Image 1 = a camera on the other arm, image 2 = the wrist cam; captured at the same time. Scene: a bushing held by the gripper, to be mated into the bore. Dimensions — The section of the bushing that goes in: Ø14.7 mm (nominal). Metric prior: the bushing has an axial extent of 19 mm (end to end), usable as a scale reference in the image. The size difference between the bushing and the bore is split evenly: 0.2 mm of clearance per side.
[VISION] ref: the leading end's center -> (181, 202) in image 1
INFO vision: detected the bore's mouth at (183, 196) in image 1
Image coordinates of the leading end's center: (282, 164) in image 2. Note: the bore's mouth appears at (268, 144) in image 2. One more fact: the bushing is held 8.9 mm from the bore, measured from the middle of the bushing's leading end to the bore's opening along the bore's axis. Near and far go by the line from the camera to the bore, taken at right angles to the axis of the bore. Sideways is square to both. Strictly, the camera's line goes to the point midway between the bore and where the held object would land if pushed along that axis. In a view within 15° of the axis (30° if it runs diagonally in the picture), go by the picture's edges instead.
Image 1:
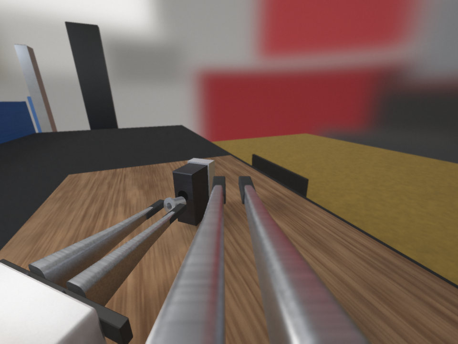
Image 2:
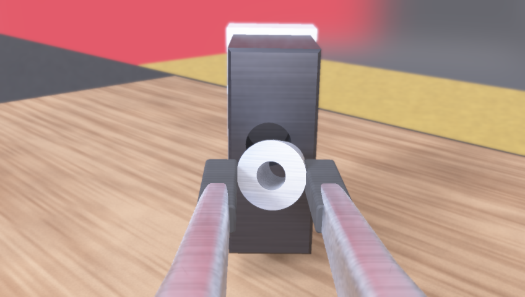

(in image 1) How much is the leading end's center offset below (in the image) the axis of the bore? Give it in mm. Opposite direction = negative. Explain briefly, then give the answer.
Leading end at (181, 202), bore at (183, 196)
Gap along the axis ≈ 8.9 mm
Pushed straight in, it lands at (186, 199)
Its miss has a component of 4.2 px toward the bottom of the picture
Scale that way ≈ 0.79 px/mm
Offset = 4.2 / 0.79 = 5.3 mm
Answer: +5.3

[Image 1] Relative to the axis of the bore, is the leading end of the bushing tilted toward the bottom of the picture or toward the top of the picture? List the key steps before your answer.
Leading end at (181, 202)
10 mm back along its center line: (175, 204)
If it were straight, that would be at (177, 206)
The difference has a component of 2.3 px toward the top of the picture
At about 0.85 px/mm, that's 2.3 / 0.85 = 2.7 mm
Its tail end leans asin(2.7 / 10) = 16° that way, so its leading end points toward the bottom of the picture
Answer: down

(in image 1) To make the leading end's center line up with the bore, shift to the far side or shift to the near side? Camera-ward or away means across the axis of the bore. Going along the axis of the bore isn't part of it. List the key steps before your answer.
Image 1: leading end at (181, 202), bore at (183, 196)
Image 2: leading end at (282, 164), bore at (268, 144)
Let g be the gap along the axis, d the offset away from image 1's camera, and s the offset downward in image 1
s ≈ 5.4 mm
In image 1 it looks 5.5 mm out along the axis: 0.69 g + 0.72 d - 0.01 s = 5.5
In image 2 it looks 3.9 mm across the axis (right is positive): -0.81 d + 0.59 s = 3.9
Solving: g = 9.0 mm, d = -0.9 mm
Answer: far side
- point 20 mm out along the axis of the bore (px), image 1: (173, 203)
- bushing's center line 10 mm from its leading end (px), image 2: (276, 169)
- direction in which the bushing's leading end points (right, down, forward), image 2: [0.19, -0.14, 0.97]
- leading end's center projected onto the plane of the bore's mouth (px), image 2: (280, 154)
